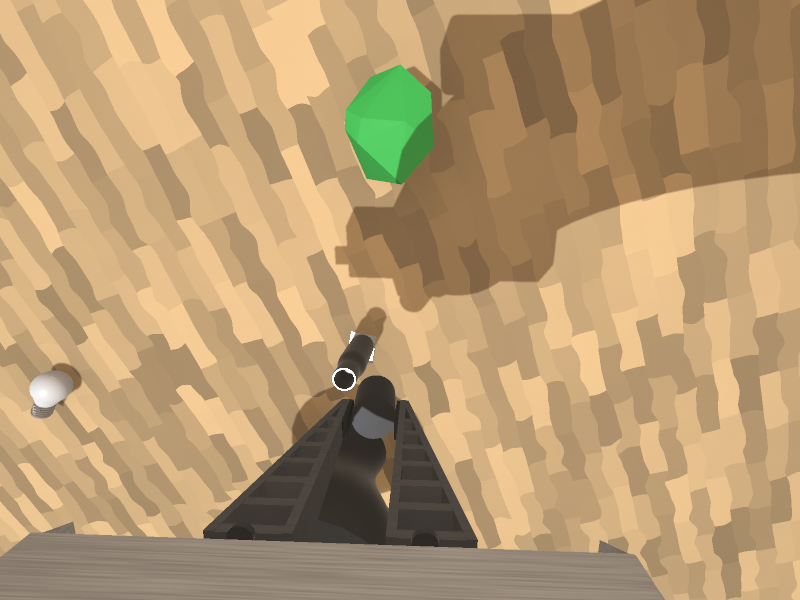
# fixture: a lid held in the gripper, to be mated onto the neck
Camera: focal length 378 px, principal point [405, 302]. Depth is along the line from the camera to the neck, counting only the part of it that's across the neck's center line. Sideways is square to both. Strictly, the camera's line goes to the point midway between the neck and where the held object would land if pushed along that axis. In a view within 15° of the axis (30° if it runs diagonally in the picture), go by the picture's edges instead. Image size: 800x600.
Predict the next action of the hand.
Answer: Tilt the lid's tail end 4 degrees to the left, pivoting on its leading end. Move the lid 15.5 mm to the left and 9.0 mm away from the viewer. Then slide it straight on.
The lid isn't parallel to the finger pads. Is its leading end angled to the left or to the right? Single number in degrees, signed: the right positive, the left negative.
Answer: -4
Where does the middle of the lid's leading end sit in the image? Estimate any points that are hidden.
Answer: [376, 393]
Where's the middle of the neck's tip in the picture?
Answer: [344, 379]
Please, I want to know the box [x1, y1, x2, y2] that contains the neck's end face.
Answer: [331, 367, 356, 391]
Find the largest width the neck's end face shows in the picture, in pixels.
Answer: 25
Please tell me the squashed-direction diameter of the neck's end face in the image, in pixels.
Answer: 23
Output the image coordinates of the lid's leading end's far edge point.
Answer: [369, 410]
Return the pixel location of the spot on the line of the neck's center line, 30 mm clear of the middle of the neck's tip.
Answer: [330, 405]
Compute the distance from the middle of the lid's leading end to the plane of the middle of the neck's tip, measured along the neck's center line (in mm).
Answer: 23.2
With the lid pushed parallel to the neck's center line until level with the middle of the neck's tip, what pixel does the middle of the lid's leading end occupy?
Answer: [381, 374]
